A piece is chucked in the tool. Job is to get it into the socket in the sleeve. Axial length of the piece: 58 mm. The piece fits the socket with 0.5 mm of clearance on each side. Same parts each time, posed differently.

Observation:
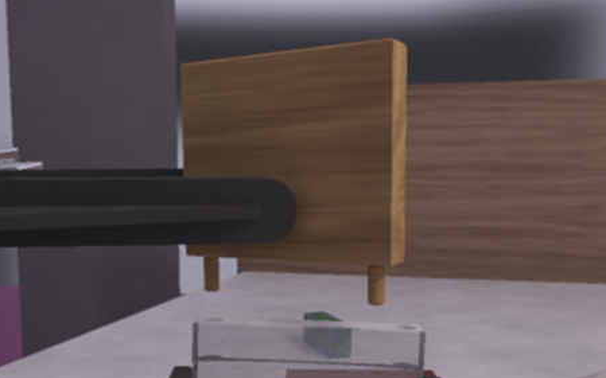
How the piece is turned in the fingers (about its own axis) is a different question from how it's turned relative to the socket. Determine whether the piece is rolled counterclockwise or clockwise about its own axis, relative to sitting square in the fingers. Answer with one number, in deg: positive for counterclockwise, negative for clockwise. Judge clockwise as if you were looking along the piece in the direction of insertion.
-28
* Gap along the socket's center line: 5.6 mm

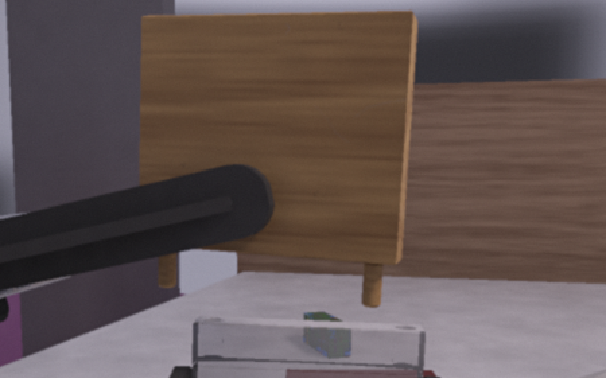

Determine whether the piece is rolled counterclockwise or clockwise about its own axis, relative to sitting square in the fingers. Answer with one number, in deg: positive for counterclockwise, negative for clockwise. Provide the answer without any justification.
-1
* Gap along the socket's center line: 8.9 mm

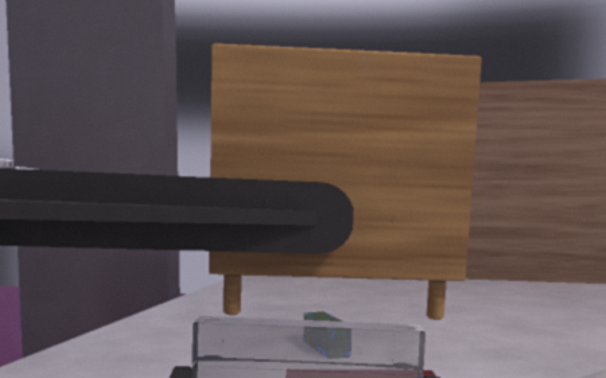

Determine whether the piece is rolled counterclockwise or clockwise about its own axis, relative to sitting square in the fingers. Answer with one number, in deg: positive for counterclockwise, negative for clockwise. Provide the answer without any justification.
0
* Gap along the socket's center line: 3.6 mm

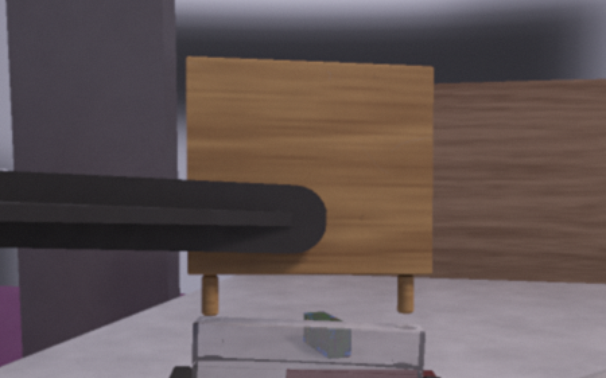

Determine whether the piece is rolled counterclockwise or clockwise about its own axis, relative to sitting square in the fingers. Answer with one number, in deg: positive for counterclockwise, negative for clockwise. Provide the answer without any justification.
-2
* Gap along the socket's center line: 2.9 mm

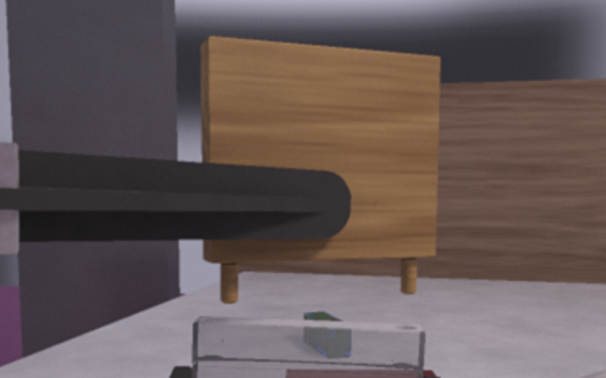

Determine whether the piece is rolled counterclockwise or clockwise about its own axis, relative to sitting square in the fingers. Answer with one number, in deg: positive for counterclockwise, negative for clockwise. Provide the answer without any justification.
-11
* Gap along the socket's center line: 6.3 mm

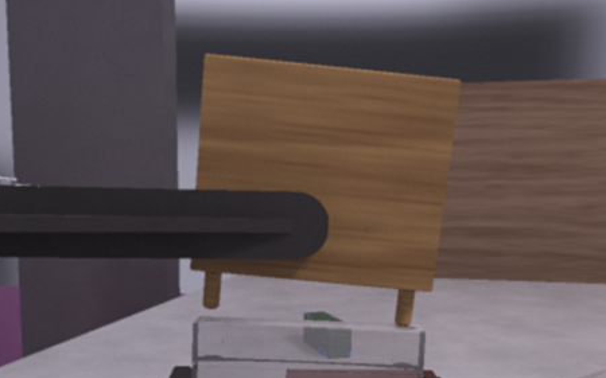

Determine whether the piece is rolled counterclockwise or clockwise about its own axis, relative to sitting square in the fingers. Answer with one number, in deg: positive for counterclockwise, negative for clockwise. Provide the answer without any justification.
0
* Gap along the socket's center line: 1.7 mm

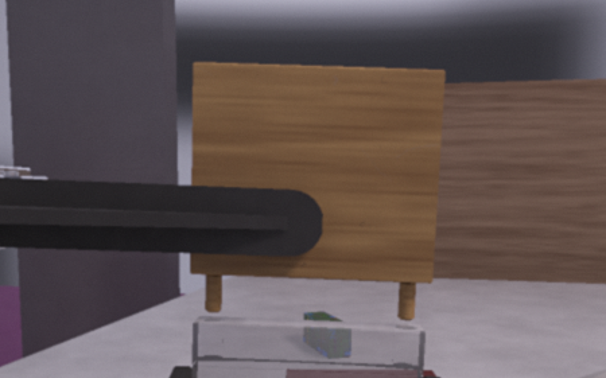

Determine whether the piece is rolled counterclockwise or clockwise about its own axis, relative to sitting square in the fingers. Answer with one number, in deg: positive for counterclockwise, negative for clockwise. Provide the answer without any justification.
0
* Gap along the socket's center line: 1.9 mm

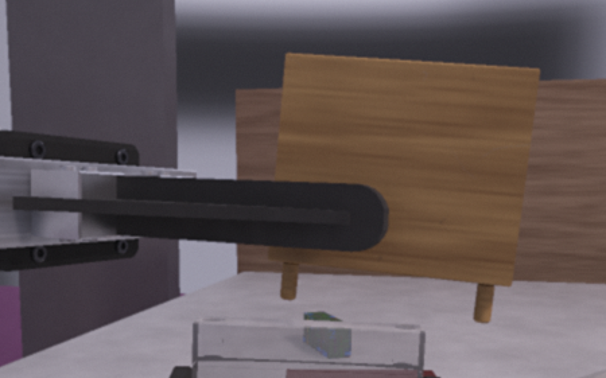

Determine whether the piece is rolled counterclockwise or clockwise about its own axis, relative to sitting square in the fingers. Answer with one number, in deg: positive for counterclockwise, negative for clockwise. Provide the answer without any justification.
+17
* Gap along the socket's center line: 3.8 mm
